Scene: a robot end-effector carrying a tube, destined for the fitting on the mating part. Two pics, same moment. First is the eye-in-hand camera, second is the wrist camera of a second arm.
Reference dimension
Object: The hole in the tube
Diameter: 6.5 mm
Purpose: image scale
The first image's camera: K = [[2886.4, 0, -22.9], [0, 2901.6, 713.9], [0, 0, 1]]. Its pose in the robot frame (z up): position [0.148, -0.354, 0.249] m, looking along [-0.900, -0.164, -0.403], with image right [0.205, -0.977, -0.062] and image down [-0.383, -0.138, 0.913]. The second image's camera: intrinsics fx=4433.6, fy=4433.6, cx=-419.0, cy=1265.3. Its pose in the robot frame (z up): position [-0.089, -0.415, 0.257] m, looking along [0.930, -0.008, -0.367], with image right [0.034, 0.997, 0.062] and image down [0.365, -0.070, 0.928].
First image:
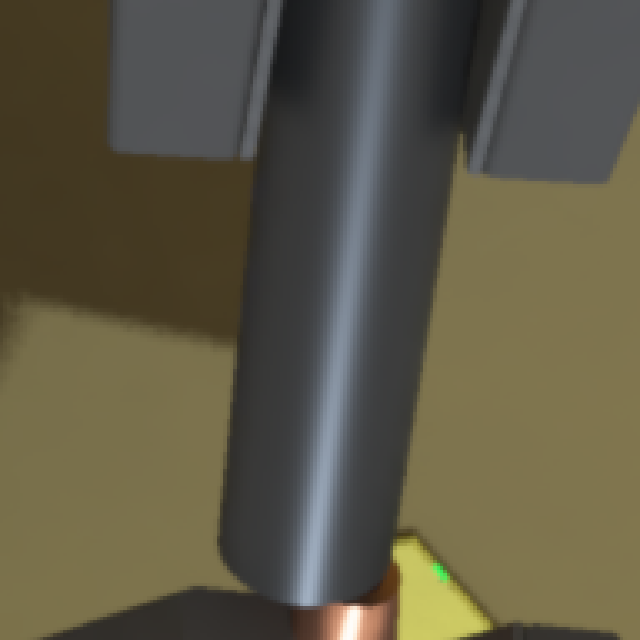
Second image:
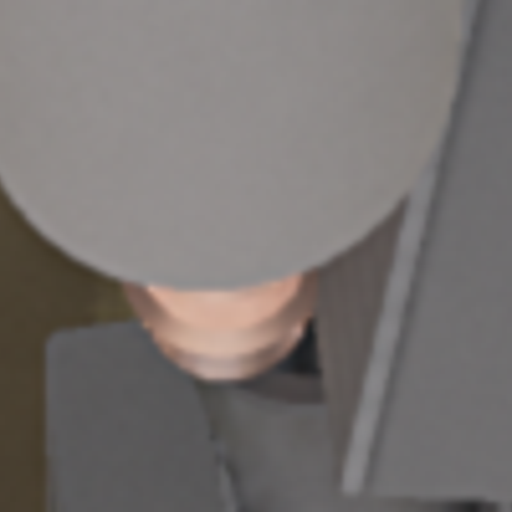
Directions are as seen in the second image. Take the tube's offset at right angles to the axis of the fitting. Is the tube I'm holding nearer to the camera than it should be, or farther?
It's farther than it should be.
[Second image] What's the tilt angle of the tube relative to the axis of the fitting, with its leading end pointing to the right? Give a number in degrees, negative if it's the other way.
-3
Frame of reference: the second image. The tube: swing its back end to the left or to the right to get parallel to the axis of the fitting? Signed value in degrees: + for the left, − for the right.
+3
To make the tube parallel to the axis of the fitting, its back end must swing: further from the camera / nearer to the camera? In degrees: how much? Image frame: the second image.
Nearer, 5°
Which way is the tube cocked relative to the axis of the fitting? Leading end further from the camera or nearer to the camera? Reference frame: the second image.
Nearer
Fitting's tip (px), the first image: [354, 572]
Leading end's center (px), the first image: [304, 549]
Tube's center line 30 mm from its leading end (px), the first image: [371, 35]
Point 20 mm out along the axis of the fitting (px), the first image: [429, 277]
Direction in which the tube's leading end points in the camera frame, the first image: [-0.01, 0.69, 0.73]
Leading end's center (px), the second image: [312, 267]
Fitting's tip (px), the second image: [228, 302]
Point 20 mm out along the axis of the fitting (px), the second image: [240, 485]
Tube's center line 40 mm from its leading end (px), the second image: [362, 504]
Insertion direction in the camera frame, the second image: [-0.16, -0.10, -0.98]
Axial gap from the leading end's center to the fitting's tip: 0.5 mm
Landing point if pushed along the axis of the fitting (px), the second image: [311, 262]
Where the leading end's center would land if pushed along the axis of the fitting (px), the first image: [302, 555]
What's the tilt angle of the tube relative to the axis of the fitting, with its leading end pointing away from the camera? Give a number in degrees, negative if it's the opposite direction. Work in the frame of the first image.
-4
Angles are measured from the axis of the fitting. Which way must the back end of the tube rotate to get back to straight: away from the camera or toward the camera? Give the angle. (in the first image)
Toward the camera, 4°
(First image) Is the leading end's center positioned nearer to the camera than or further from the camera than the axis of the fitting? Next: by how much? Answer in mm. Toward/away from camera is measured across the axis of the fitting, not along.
Further, 0.3 mm
